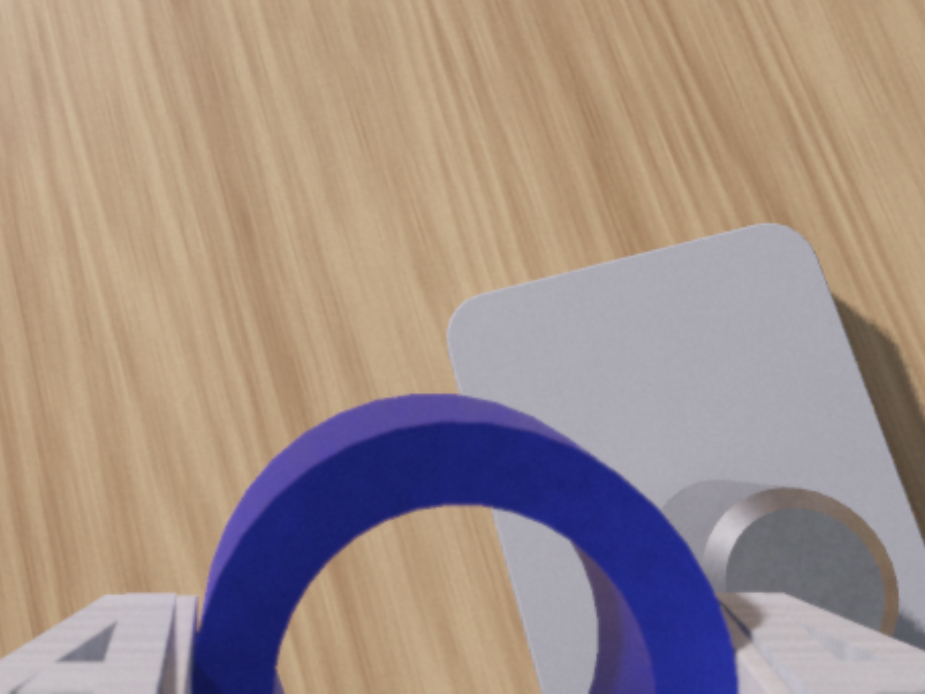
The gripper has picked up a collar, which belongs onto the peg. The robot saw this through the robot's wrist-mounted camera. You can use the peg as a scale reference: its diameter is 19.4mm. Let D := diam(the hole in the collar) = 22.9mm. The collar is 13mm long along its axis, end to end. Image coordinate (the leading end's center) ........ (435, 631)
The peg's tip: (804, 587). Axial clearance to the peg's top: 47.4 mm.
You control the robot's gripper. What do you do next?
Swing the collar's rear end 7.8° left and 9.7° up in the image, pivoting on its leading end. Move the collar 37 mm right and 1 mm down in the image. Then guide it straight on.

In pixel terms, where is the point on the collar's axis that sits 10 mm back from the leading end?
(456, 682)

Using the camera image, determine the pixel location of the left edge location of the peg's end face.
(726, 586)

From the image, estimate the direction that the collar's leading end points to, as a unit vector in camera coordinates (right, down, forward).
[0.01, 0.11, 0.99]

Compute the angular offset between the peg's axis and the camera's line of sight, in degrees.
14.7°

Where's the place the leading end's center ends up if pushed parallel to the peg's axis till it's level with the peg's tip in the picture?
(440, 569)
